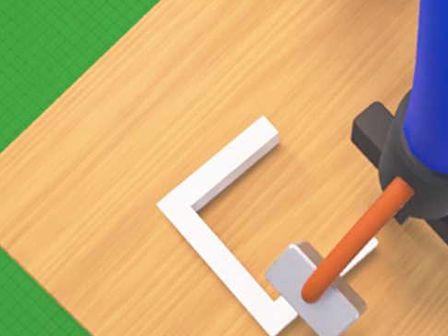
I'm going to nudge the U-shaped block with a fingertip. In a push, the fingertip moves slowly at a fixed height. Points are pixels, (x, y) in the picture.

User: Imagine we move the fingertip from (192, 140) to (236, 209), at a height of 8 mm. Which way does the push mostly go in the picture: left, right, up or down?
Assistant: down

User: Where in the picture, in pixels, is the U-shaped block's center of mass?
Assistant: (254, 237)

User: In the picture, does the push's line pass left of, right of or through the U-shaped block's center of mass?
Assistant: Through it

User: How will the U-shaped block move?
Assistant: It slides along with almost no turn.
